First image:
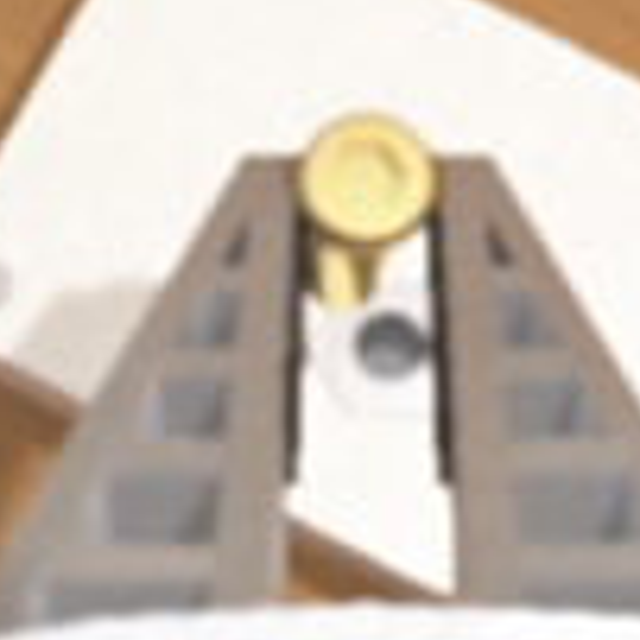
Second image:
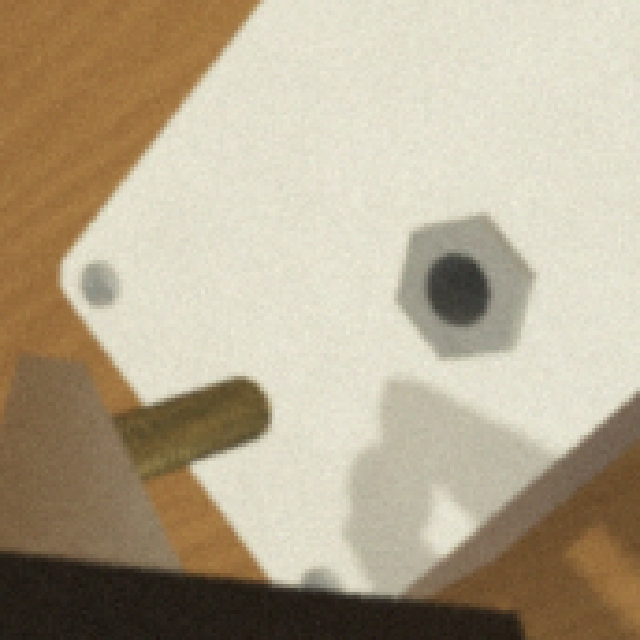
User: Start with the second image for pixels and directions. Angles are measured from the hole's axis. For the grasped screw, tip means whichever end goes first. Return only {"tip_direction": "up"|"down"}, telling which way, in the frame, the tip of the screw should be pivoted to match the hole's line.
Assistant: {"tip_direction": "up"}

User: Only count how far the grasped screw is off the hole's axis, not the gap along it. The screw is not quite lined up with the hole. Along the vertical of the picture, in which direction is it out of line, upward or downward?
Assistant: Downward

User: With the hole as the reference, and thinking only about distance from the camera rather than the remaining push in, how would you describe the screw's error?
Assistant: Further from the camera than the target
